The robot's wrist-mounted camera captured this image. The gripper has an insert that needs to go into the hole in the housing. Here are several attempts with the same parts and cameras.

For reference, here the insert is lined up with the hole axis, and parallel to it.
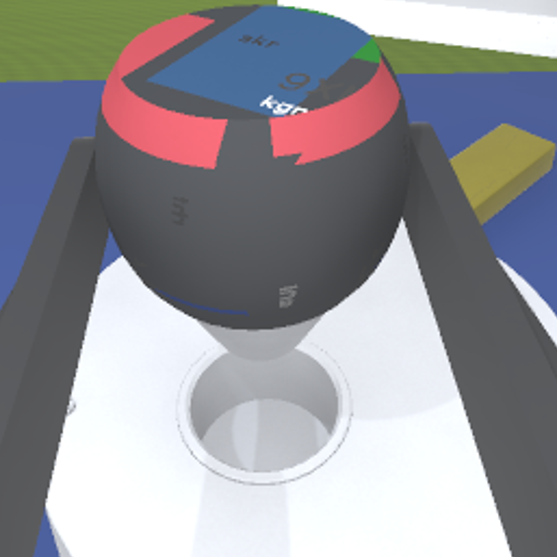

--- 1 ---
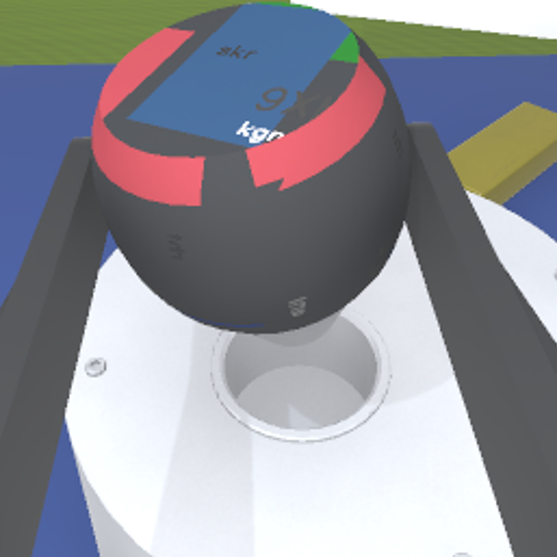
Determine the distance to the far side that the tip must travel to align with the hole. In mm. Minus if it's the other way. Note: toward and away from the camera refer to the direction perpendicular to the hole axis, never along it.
-2.9
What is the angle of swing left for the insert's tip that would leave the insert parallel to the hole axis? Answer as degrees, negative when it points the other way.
10
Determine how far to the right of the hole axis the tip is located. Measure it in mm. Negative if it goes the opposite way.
-1.0
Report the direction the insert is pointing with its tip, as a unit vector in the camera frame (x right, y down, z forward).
[0.20, 0.79, 0.58]

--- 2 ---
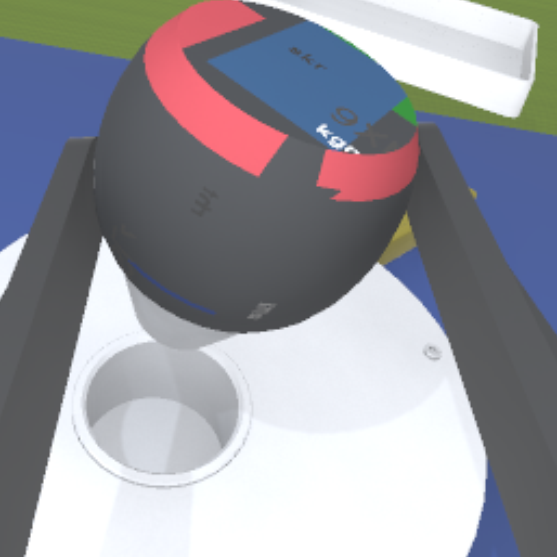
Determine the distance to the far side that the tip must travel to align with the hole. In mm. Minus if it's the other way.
-4.2
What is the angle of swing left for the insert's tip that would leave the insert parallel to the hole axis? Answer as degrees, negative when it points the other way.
-12
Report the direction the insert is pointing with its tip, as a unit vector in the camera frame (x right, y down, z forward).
[-0.38, 0.78, 0.49]

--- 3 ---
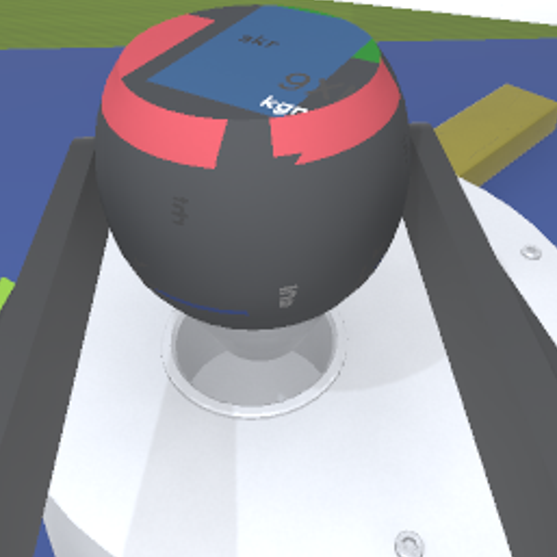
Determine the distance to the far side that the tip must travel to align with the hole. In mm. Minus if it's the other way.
0.8
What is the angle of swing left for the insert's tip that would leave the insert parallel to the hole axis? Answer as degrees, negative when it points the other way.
0
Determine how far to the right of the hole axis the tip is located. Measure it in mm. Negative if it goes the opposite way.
1.6
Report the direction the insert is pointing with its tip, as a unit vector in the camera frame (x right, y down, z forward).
[0.03, 0.87, 0.49]

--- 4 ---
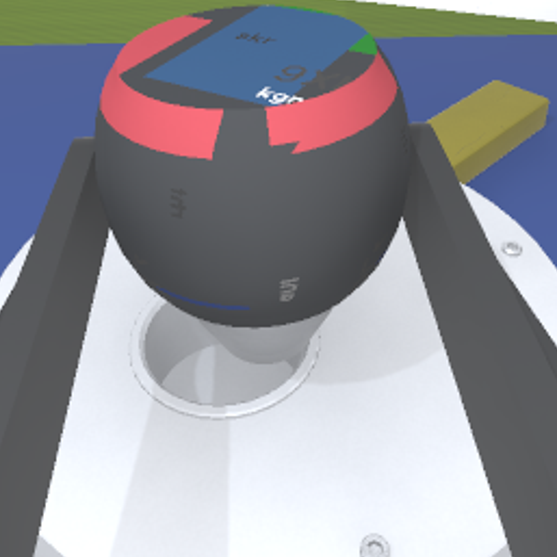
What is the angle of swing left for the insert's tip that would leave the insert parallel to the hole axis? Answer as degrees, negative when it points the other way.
1
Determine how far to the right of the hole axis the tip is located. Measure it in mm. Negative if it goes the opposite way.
8.9
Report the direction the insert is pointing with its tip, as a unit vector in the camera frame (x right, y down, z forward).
[0.05, 0.89, 0.46]

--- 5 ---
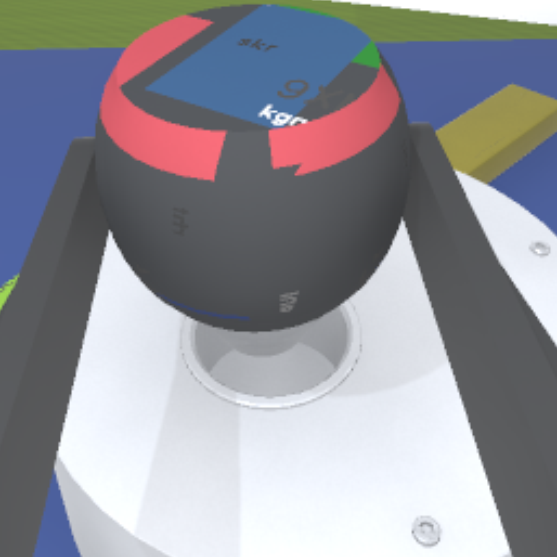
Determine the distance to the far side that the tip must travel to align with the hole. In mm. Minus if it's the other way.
2.6
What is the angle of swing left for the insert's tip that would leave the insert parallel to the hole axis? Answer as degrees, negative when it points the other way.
1
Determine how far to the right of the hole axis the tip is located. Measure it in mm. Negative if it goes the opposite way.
-1.7
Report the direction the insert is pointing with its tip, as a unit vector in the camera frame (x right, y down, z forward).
[0.04, 0.85, 0.53]

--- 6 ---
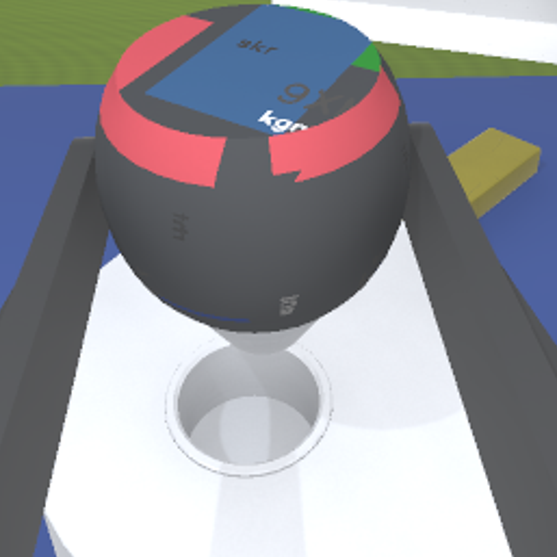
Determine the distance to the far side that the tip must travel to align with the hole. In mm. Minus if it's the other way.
3.0
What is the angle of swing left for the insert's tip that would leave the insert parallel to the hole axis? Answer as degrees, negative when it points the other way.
1
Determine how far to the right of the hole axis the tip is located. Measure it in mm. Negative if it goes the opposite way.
4.3
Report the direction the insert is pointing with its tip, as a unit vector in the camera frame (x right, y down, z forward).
[0.04, 0.83, 0.55]

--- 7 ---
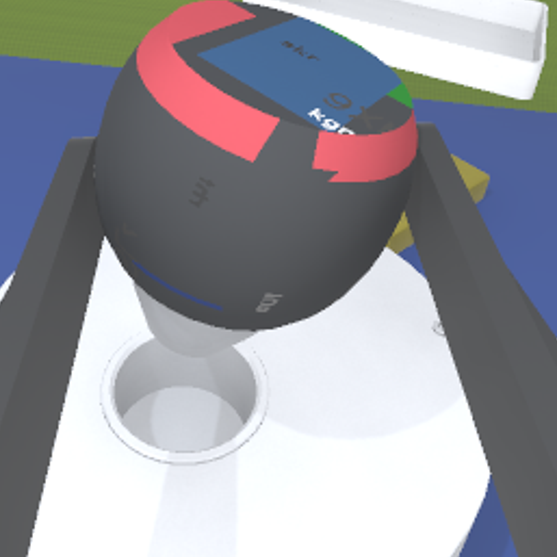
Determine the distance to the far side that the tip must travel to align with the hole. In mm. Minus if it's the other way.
7.4
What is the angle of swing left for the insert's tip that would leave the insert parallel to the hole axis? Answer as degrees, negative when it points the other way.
-12
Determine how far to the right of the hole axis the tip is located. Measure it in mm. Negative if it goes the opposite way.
-0.3
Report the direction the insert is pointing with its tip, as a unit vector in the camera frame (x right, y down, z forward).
[-0.32, 0.83, 0.46]
